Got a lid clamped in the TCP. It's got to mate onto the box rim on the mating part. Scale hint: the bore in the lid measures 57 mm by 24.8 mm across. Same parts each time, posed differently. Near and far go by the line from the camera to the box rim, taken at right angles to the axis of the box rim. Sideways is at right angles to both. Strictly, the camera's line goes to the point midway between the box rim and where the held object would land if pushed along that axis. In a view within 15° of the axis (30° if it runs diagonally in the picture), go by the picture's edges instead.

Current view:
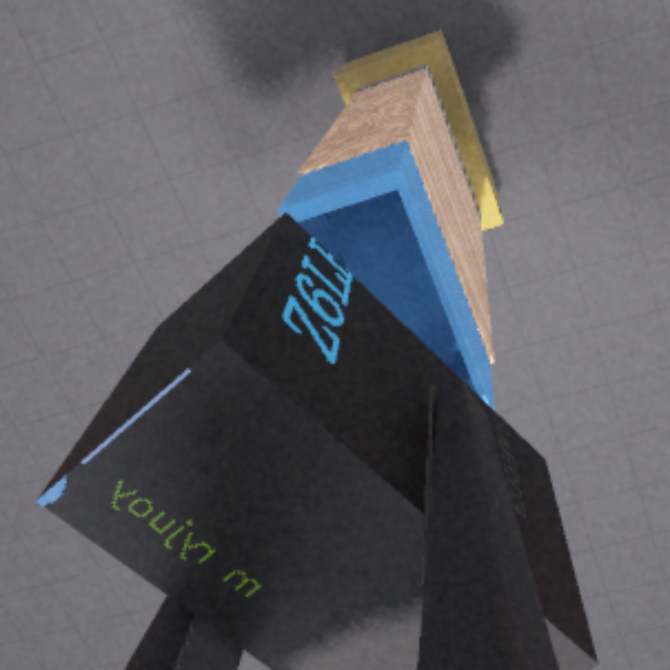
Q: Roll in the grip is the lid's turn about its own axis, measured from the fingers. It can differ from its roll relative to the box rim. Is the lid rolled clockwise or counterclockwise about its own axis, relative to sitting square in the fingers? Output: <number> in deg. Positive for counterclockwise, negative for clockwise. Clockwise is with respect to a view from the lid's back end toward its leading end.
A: +11
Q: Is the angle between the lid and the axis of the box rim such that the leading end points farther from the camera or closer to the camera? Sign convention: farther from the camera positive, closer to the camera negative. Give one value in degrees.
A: +1
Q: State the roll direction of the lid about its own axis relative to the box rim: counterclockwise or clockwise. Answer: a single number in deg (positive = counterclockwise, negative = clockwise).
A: +23

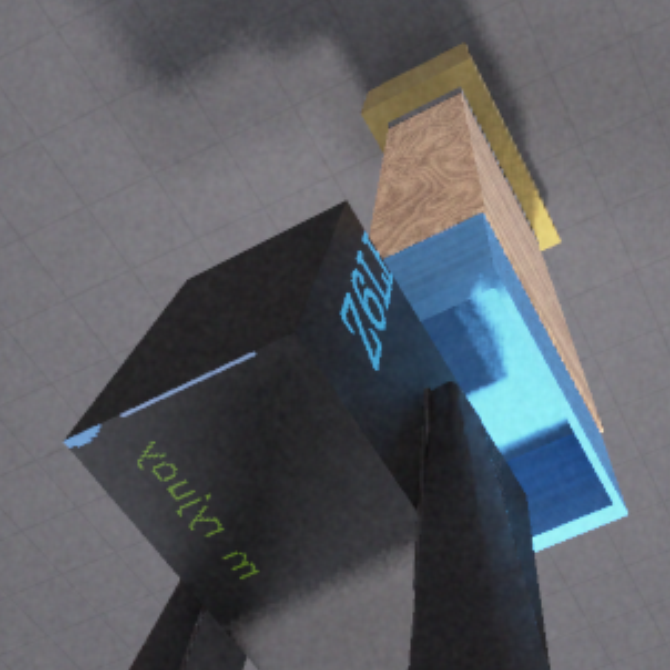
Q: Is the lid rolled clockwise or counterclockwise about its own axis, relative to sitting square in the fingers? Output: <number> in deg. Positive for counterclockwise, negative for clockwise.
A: -3
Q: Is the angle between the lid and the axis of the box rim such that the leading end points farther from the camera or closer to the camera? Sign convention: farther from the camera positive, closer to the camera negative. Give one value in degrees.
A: +1
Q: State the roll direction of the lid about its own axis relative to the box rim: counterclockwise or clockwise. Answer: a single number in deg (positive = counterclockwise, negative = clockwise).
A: +1

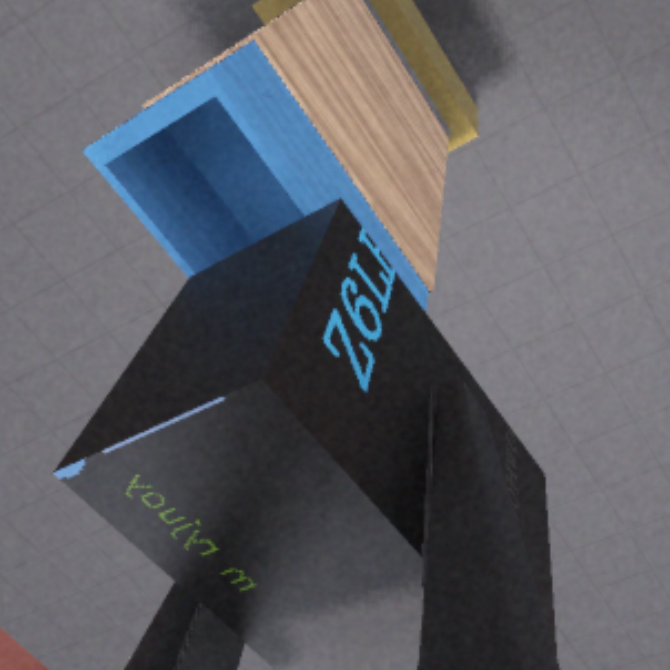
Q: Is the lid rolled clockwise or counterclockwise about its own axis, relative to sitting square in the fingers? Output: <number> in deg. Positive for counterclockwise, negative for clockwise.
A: 0
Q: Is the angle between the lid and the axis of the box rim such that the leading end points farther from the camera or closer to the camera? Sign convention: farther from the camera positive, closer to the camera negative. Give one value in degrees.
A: -5
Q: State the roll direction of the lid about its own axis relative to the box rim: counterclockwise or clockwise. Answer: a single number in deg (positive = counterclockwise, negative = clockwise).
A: 0

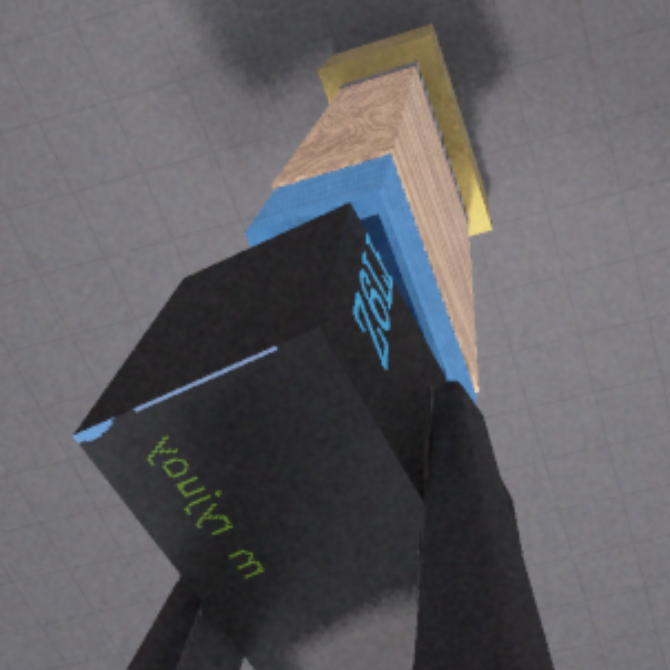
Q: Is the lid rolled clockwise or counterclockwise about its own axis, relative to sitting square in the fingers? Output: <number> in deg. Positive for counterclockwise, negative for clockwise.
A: -6
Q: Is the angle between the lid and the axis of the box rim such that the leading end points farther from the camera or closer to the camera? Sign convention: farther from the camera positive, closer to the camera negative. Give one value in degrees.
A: +2
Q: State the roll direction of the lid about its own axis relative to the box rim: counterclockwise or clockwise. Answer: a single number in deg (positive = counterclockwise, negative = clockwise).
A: +7

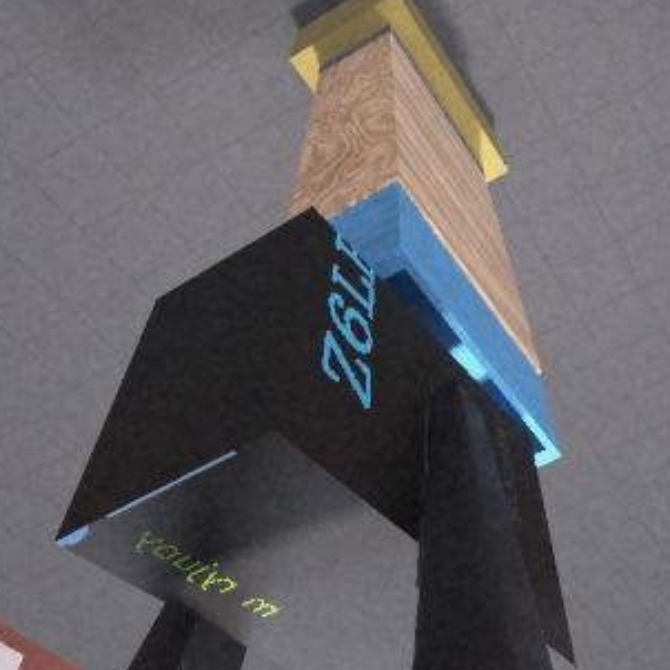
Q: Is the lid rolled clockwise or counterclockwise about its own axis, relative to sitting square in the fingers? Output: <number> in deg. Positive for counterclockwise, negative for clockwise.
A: +3
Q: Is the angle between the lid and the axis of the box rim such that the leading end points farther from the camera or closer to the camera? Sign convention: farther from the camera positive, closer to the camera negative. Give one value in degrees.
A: -4
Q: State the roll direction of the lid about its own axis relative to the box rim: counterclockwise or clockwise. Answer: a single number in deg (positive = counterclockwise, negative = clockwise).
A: +2

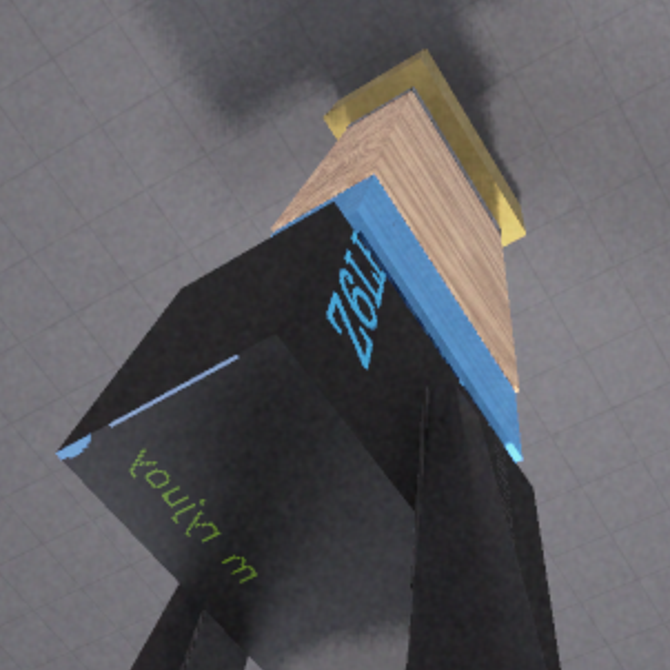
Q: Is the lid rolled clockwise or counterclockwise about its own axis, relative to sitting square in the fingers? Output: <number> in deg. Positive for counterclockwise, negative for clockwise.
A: 0
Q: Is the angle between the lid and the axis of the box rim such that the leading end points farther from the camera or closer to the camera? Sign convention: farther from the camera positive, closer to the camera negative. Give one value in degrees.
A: -2
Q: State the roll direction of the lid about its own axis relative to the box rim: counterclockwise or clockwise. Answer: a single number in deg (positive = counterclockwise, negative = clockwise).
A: 0

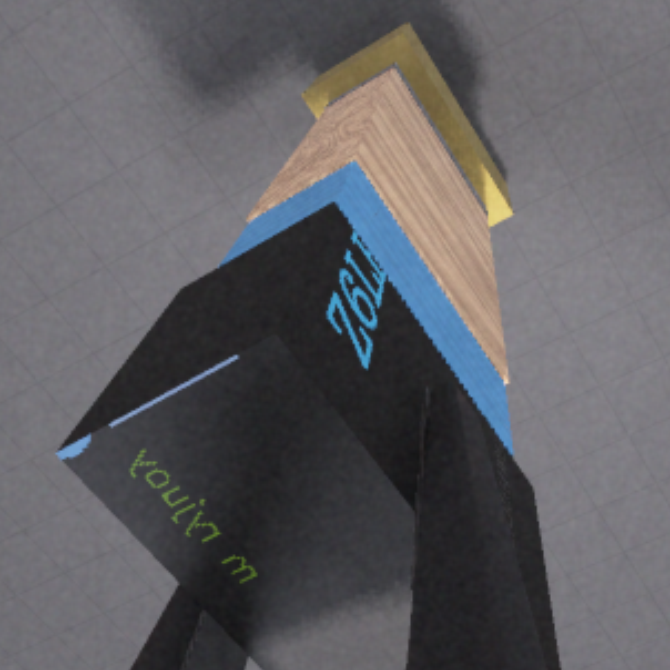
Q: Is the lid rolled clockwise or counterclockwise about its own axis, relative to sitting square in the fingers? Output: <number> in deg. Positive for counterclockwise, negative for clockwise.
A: 0
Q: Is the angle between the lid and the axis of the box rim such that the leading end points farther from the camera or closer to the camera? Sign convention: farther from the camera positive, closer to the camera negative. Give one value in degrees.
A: 0
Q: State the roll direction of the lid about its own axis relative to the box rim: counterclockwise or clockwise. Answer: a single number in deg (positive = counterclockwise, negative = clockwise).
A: 0

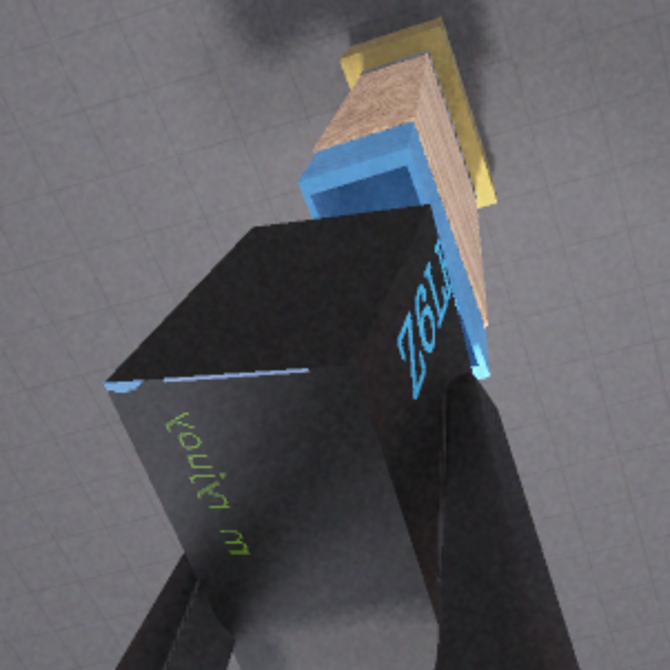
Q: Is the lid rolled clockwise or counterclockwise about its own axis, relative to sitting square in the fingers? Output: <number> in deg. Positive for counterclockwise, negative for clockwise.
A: -19
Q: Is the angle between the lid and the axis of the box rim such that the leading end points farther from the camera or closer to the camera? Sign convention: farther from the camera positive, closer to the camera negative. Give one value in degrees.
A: -6
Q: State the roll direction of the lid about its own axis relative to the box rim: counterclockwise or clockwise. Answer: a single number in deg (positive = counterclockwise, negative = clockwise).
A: -5
